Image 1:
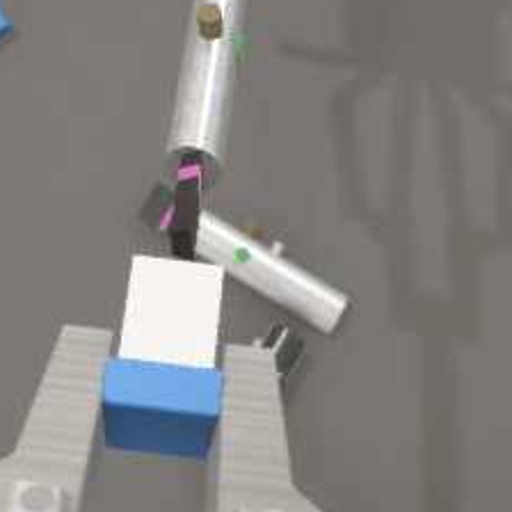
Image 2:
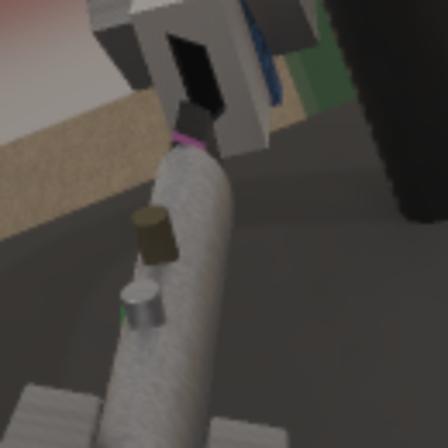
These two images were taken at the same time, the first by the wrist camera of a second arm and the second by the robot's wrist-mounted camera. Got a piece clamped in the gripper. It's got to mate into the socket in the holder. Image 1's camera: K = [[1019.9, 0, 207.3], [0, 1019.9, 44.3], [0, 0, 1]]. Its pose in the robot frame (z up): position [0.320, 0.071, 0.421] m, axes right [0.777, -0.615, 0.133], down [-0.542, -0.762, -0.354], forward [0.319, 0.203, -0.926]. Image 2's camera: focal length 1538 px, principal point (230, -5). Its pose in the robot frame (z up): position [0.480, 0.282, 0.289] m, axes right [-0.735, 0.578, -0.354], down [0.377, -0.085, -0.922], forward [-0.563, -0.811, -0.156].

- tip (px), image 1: (181, 245)
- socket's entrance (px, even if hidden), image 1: (175, 291)
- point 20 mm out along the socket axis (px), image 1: (188, 187)
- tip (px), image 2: (205, 141)
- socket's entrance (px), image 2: (199, 81)
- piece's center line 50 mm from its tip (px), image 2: (168, 342)
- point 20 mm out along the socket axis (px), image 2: (189, 141)
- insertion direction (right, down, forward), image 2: [0.05, -0.40, 0.92]
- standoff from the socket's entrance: 10.7 mm
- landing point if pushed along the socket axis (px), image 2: (209, 109)
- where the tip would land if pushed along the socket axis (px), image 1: (174, 301)

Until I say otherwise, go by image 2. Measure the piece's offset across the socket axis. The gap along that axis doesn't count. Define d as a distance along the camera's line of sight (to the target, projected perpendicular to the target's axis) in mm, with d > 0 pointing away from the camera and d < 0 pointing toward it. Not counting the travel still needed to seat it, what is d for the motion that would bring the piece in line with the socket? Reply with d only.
-4.7

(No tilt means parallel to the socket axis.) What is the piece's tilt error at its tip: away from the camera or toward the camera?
The tip is off by 2° toward the camera.

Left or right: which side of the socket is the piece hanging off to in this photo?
right

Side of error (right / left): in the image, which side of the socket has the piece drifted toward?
Right

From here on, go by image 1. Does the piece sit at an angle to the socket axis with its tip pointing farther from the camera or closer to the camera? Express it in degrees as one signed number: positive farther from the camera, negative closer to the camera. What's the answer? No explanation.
-1

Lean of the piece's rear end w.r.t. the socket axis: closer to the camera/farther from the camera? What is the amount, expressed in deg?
farther, 1°
